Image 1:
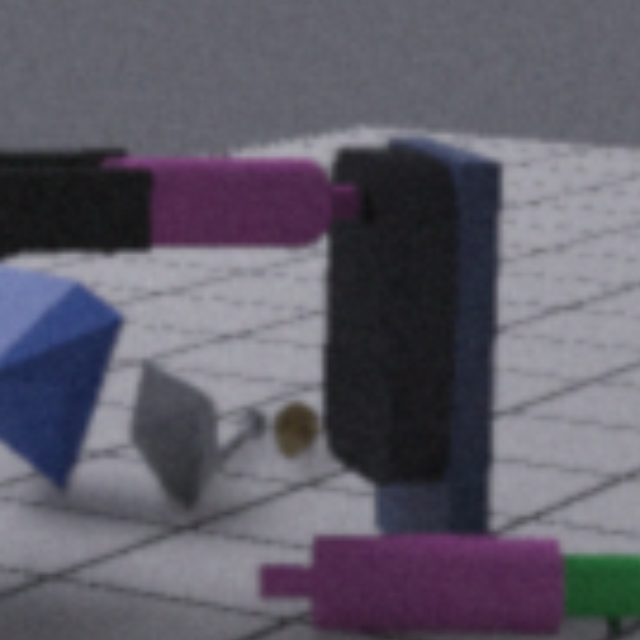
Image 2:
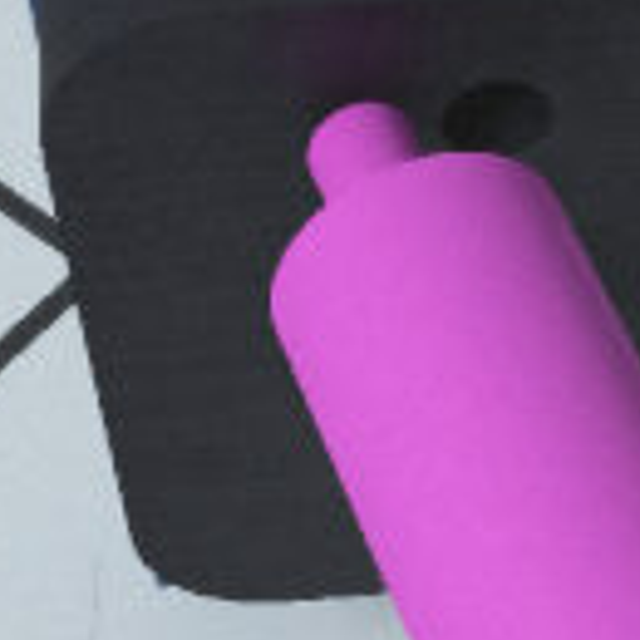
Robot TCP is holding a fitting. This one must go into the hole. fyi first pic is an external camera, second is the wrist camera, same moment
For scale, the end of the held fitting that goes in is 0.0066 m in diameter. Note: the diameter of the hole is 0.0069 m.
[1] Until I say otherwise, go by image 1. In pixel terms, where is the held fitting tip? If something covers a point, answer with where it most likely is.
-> (351, 202)
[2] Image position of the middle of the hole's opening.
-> (369, 209)
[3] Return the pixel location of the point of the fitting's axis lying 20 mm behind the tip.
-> (268, 202)
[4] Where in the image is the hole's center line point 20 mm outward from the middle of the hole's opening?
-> (274, 210)
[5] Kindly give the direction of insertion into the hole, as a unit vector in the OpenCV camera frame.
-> [0.99, -0.01, 0.16]
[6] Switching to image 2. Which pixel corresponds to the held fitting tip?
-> (357, 141)
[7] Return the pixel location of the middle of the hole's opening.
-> (497, 120)
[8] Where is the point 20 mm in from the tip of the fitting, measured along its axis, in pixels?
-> (474, 388)
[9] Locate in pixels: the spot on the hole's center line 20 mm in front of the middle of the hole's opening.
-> (532, 391)
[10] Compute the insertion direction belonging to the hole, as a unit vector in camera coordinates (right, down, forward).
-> [-0.10, -0.89, 0.45]
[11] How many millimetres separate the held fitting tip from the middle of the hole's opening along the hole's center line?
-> 1.0 mm
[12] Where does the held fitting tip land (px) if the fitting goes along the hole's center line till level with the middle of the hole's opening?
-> (356, 129)
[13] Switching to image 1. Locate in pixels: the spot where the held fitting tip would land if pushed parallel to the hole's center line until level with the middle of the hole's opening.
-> (356, 202)
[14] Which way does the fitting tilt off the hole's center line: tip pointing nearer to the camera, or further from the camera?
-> Further
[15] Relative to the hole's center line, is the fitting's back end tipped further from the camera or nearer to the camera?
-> Nearer
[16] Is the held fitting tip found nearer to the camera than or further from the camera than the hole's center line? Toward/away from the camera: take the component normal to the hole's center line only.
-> Further
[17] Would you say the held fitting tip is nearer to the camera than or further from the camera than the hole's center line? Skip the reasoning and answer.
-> Further
